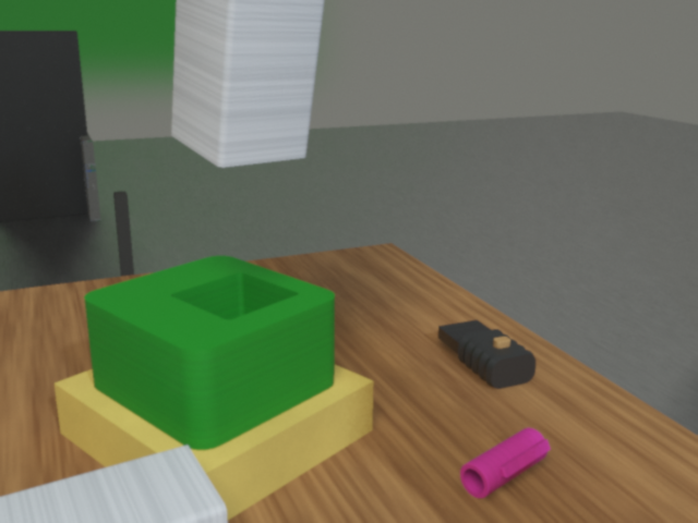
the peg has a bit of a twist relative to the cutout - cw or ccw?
cw
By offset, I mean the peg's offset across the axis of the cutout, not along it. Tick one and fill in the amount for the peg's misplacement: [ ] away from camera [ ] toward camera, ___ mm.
Toward camera, 5.6 mm
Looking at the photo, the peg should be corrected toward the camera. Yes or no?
No
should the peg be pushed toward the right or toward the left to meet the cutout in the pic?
toward the left
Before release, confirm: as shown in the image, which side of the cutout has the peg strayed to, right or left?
Right
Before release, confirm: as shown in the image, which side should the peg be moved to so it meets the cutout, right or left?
Left
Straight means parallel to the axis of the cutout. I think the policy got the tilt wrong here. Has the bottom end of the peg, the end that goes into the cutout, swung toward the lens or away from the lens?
away
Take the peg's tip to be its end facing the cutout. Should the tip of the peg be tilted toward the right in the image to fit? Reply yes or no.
yes
